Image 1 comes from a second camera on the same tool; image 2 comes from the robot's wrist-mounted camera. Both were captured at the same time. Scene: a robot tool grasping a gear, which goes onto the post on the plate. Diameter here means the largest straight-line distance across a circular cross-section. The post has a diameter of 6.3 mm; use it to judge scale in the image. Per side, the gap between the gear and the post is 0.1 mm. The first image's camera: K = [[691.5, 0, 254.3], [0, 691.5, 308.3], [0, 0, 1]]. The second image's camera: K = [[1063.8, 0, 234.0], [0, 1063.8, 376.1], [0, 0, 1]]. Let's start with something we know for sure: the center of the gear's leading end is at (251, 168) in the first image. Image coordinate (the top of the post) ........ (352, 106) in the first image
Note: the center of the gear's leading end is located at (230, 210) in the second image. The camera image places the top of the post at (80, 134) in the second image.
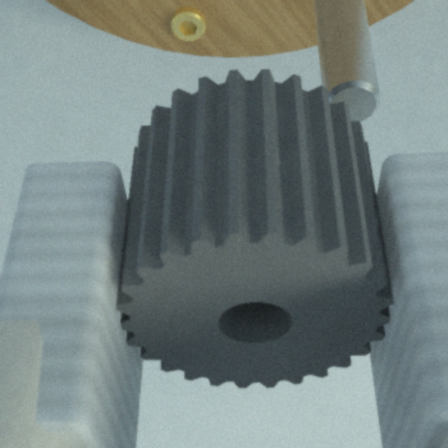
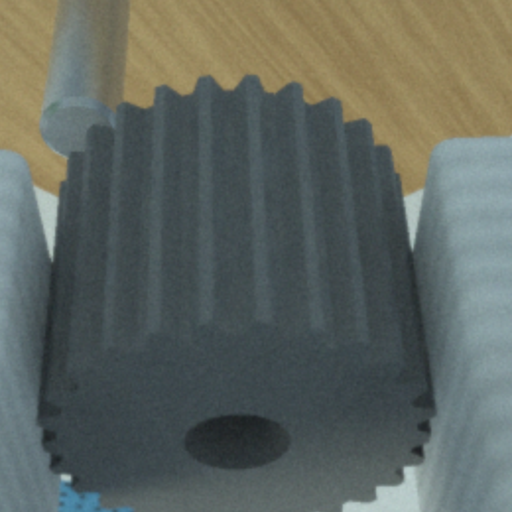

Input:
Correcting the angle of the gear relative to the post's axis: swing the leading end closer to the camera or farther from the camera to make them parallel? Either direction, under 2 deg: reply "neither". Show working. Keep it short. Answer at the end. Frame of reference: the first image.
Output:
If it were straight, the gear would be seen about 47° from end-on
It's seen about 44° from end-on
Its tail end leans 47 - 44 = 3° closer to the camera, so its leading end points farther from the camera
Answer: closer
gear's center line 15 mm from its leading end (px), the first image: (254, 282)
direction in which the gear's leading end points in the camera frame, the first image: [-0.02, -0.82, 0.57]
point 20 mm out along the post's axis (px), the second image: (58, 330)
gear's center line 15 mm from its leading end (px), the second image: (235, 382)
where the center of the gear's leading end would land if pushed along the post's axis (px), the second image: (228, 130)
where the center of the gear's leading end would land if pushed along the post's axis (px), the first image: (249, 108)
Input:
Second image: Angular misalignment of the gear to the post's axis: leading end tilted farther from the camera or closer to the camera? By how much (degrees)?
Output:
closer, 4 deg
